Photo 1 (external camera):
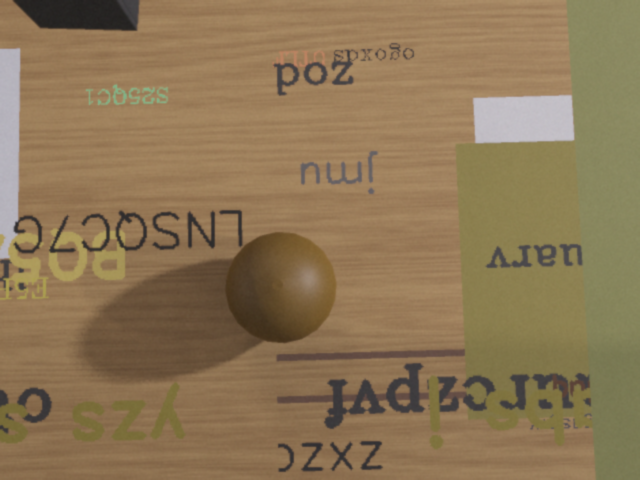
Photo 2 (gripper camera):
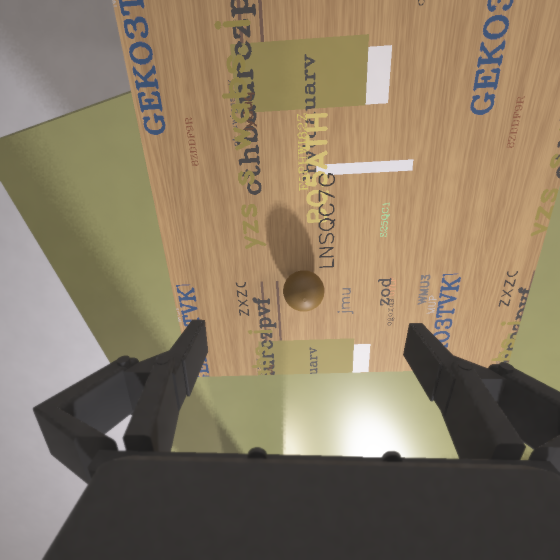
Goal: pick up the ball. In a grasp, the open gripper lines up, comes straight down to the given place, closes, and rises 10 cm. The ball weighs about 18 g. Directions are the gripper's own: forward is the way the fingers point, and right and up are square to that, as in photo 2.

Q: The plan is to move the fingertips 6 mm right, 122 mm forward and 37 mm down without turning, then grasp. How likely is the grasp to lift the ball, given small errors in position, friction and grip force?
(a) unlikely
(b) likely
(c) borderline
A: b

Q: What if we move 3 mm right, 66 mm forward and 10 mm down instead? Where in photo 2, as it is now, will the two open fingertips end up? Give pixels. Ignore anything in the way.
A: [235, 297] and [373, 299]

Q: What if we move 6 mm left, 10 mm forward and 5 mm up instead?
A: [200, 316] and [388, 319]

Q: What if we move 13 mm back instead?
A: [199, 351] and [416, 355]

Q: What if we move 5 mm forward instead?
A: [209, 331] and [402, 334]
